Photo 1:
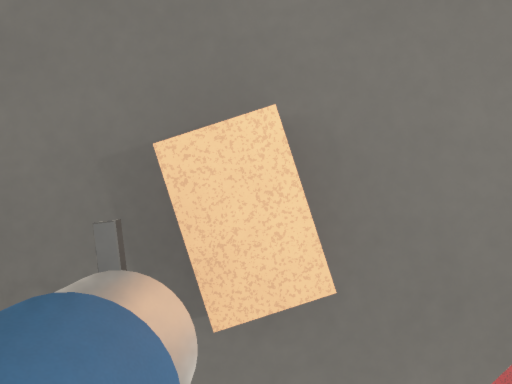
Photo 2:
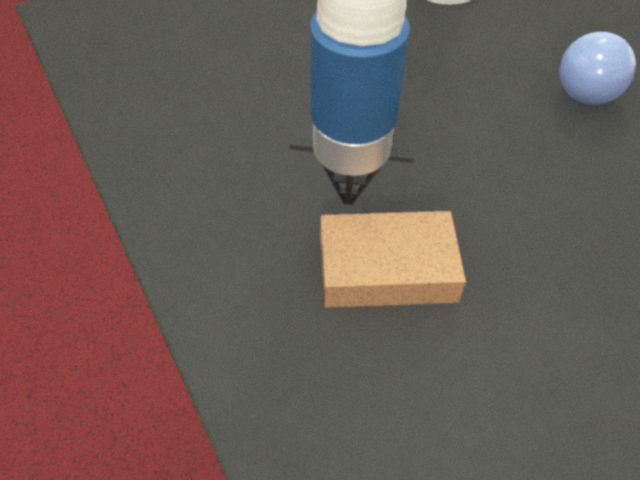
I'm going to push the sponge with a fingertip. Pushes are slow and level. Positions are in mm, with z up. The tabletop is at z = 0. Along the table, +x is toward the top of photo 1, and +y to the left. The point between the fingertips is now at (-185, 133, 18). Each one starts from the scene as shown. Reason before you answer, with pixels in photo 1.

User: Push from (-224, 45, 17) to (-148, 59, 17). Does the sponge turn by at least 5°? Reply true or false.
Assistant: Center of mass: (245, 216)
Path: (325, 365) to (298, 228)
Looking along the push, its line passes 28 mm right of the center of mass.
Pushing on the right turns it counterclockwise.
Answer: true

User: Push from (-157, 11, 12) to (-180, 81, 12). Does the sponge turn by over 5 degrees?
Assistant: Center of mass: (245, 216)
Path: (381, 243) to (259, 282)
Looking along the push, its line passes 39 mm left of the center of mass.
Pushing on the left turns it clockwise.
Answer: Yes.

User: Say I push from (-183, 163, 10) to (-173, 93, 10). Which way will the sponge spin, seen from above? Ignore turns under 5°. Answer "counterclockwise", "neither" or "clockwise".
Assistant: Center of mass: (245, 216)
Path: (118, 288) to (239, 270)
Looking along the push, its line passes 31 mm right of the center of mass.
Pushing on the right turns it counterclockwise.
Answer: counterclockwise
